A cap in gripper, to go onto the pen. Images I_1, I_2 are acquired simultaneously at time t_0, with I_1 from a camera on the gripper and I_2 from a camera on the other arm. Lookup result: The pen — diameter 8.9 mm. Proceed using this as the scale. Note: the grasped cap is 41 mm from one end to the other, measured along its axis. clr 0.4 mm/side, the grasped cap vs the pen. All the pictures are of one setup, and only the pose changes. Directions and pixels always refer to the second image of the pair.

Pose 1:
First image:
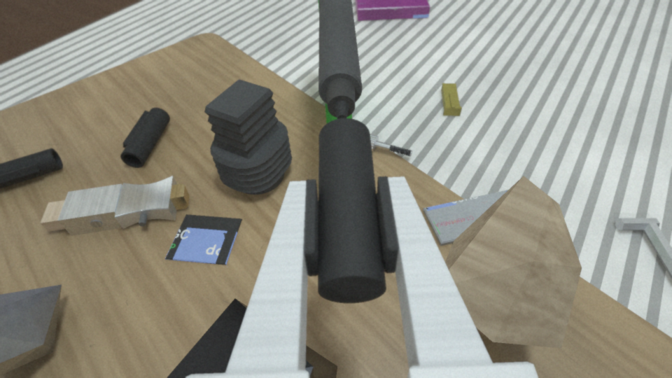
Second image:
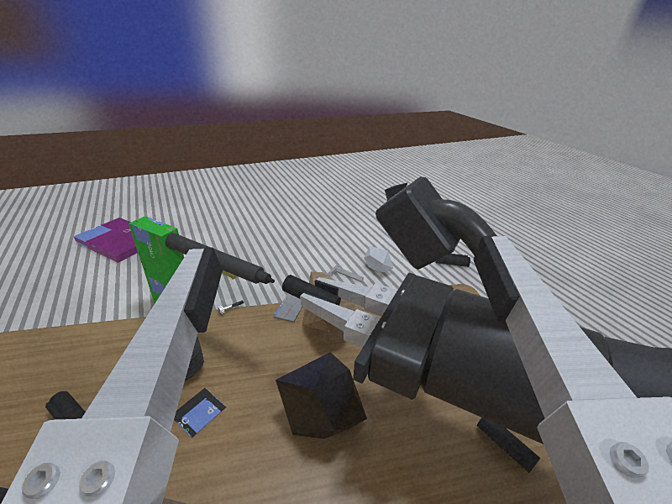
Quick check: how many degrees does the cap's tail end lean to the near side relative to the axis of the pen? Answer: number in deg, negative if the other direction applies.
-2.9
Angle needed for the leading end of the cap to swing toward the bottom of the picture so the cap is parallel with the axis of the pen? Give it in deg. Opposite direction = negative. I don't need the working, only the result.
3.3
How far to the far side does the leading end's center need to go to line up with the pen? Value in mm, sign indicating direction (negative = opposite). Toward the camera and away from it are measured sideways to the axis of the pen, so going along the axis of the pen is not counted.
2
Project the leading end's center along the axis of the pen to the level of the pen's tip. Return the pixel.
(273, 277)
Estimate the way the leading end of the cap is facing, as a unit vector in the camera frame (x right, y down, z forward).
[-0.87, -0.36, 0.33]

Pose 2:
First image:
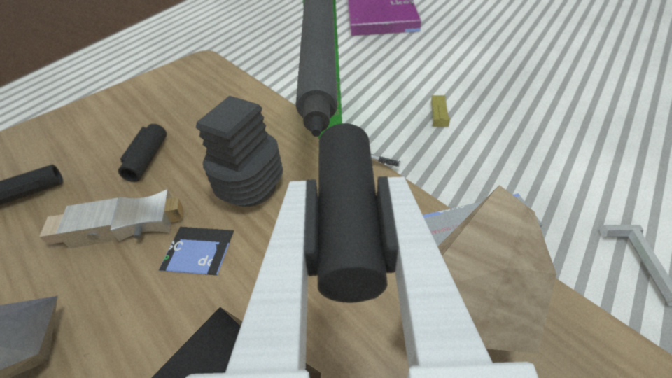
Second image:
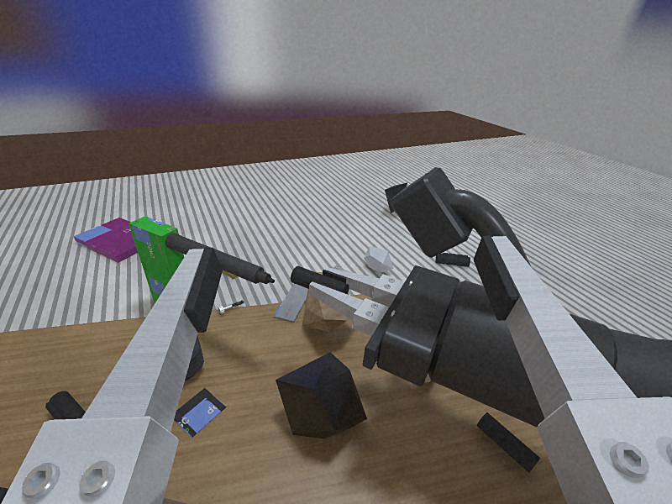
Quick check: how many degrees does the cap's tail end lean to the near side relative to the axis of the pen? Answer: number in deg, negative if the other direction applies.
0.0
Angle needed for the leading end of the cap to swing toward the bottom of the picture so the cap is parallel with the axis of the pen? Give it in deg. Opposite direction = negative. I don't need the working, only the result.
0.0
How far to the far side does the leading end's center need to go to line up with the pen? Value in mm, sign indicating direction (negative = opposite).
-1
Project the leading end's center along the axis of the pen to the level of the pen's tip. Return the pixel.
(279, 268)
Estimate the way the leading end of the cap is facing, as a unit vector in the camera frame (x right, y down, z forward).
[-0.88, -0.30, 0.36]

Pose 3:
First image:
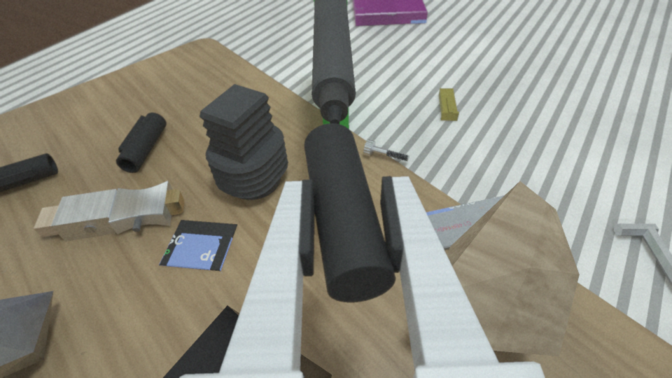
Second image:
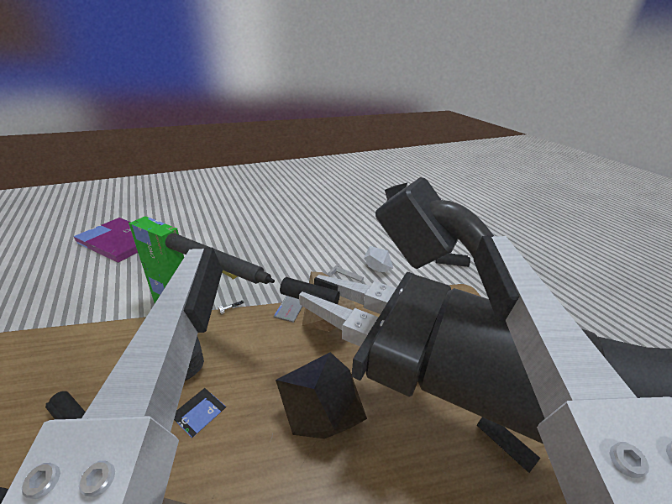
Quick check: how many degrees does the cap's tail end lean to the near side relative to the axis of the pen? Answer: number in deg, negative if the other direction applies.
-5.3
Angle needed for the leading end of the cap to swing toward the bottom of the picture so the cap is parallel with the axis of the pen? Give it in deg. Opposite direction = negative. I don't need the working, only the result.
-5.6
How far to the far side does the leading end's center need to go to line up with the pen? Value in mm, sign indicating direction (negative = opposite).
2
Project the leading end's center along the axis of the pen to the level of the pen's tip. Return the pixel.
(272, 280)
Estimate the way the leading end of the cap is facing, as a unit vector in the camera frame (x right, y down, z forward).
[-0.94, -0.23, 0.26]

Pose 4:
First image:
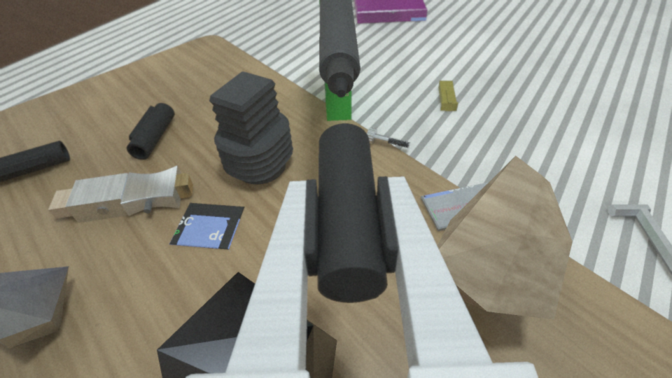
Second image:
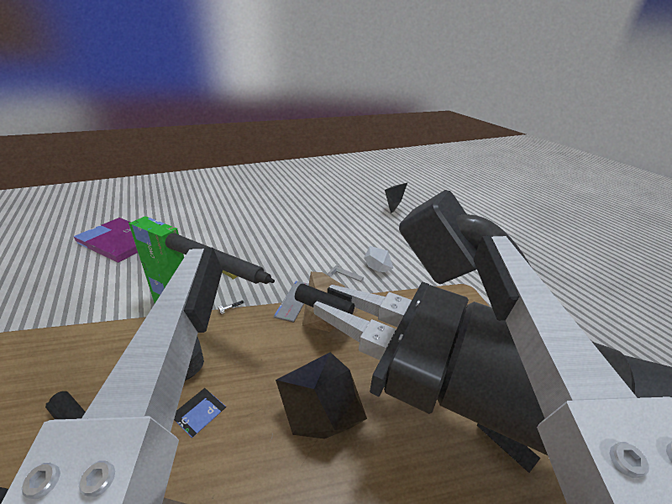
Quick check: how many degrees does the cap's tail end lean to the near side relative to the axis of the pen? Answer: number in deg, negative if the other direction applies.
0.0
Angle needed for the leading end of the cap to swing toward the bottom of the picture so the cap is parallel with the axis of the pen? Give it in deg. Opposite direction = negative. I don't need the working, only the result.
0.0
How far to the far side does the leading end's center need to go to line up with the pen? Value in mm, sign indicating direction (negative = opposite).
0
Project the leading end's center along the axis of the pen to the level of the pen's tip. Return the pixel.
(273, 281)
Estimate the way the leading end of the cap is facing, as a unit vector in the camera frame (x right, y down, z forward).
[-0.88, -0.30, 0.36]
